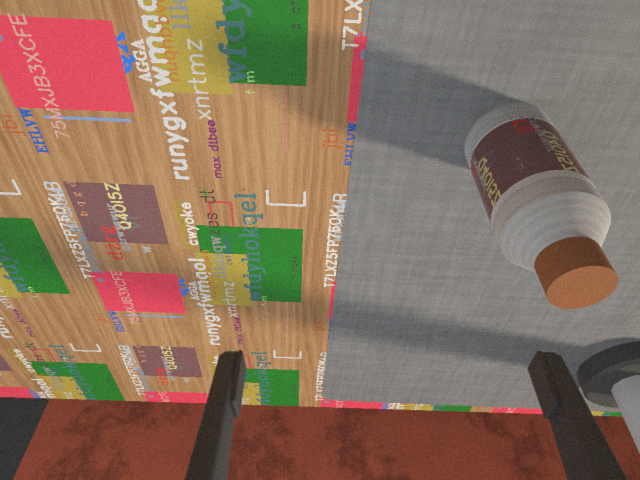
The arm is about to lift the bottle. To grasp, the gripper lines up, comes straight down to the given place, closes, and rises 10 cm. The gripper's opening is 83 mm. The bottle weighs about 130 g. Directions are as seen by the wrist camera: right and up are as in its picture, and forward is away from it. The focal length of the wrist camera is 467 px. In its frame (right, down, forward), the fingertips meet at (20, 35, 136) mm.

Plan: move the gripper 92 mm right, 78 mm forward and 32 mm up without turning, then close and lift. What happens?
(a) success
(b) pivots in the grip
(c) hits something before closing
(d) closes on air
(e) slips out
a

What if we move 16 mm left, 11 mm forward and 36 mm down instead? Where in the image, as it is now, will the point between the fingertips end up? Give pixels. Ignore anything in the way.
(332, 464)

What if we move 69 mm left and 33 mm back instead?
(97, 396)

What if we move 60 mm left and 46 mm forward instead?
(215, 328)

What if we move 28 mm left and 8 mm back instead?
(289, 365)
